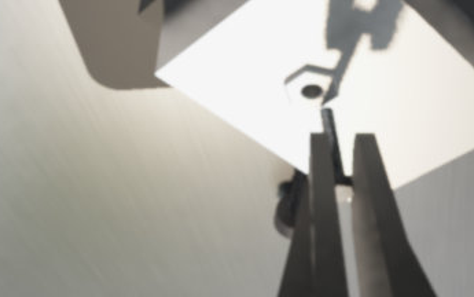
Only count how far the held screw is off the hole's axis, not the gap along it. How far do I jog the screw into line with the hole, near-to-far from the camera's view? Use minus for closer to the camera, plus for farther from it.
-5 mm
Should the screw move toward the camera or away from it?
toward
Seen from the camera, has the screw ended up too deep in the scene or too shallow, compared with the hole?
Too deep
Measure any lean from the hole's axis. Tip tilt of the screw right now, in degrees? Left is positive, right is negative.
+5.3°
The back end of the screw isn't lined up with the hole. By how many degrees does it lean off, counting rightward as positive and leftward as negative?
+5.3°
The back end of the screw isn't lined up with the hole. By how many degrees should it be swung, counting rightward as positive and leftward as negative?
-5.3°
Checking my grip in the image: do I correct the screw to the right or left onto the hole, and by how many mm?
Left, 2 mm
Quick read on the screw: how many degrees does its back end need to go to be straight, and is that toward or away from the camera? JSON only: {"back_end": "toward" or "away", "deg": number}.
{"back_end": "away", "deg": 3.1}
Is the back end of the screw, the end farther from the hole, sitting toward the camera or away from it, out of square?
Toward the camera
